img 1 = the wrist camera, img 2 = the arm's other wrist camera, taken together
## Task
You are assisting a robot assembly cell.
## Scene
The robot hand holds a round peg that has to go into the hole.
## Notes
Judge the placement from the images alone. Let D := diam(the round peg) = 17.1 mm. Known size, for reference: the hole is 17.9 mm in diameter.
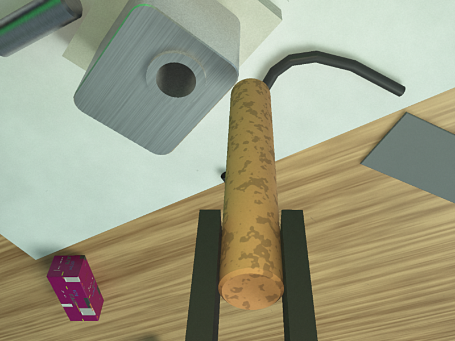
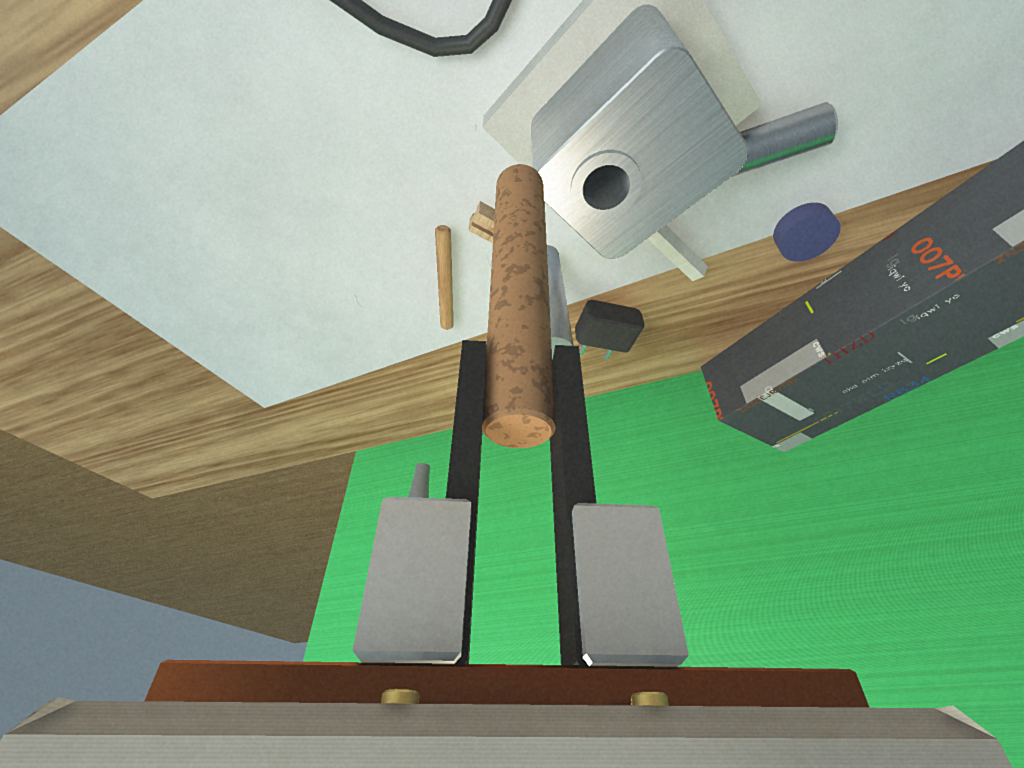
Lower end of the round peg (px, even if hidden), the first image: [250, 95]
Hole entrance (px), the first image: [175, 80]
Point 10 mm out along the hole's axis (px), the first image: [173, 92]
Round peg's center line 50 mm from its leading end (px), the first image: [250, 167]
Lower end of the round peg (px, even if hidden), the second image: [520, 185]
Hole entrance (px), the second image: [606, 188]
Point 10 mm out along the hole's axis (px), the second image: [609, 202]
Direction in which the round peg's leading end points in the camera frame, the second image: [0.01, -0.81, 0.59]
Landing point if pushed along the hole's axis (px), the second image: [520, 174]
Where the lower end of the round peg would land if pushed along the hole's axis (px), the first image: [250, 85]

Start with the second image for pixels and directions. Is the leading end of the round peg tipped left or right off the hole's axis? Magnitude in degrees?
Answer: Right, 1 degree

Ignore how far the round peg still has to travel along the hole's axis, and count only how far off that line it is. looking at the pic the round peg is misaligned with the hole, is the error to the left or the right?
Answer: to the left

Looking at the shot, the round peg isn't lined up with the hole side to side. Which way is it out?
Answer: Left

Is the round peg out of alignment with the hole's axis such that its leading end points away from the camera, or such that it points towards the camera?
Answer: Towards

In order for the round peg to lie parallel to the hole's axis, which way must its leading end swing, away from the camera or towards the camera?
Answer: Away

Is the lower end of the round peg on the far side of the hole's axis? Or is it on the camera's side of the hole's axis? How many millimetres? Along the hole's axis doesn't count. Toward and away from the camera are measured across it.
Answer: Camera's side, 11 mm

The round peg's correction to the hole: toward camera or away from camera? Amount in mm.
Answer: Away from camera, 11 mm.
